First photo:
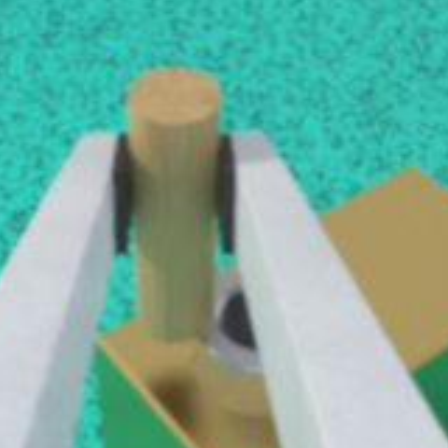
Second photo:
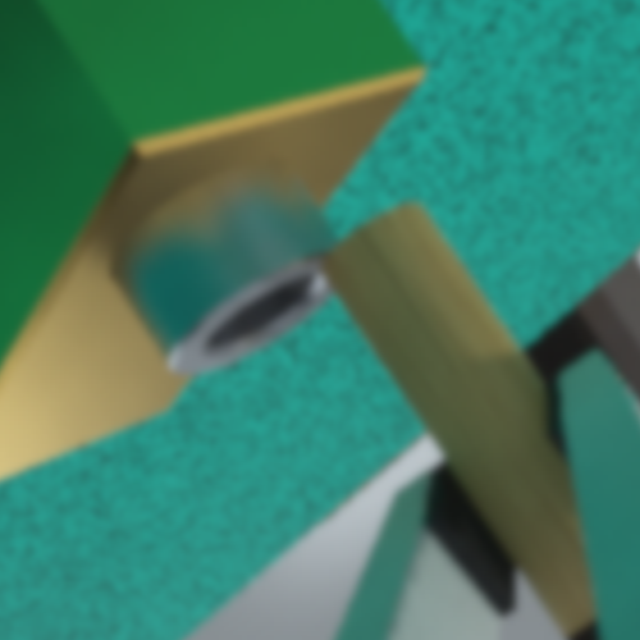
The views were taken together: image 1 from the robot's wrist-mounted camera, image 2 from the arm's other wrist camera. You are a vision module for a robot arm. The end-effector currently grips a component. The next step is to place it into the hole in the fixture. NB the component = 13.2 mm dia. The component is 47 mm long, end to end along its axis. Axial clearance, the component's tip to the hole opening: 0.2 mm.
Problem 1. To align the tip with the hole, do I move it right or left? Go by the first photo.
Right

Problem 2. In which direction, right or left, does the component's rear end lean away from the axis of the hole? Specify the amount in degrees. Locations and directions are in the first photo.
0 degrees

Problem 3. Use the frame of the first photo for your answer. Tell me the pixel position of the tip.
[175, 313]

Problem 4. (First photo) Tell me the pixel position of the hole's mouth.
[261, 315]

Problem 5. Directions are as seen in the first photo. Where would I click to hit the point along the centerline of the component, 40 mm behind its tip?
[174, 132]

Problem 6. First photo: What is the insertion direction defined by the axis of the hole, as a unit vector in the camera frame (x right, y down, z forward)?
[-0.01, 0.74, 0.67]

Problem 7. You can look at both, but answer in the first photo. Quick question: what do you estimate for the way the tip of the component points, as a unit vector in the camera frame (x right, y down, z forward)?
[-0.01, 0.74, 0.67]

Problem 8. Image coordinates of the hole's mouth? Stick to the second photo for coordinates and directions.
[264, 316]

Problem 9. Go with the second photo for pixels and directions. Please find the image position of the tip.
[371, 239]

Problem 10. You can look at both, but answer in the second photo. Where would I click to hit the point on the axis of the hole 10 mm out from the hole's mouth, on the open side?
[314, 391]

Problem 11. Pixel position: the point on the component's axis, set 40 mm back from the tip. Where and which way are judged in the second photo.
[579, 548]

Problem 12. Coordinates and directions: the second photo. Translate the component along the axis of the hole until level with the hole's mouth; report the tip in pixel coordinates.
[371, 238]

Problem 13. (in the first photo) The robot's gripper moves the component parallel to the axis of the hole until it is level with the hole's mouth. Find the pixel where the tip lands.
[175, 313]

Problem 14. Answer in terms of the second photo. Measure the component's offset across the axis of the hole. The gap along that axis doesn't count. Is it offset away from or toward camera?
Toward

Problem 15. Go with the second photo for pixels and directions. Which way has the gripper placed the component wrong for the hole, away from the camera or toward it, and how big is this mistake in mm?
Toward the camera, 3.1 mm.
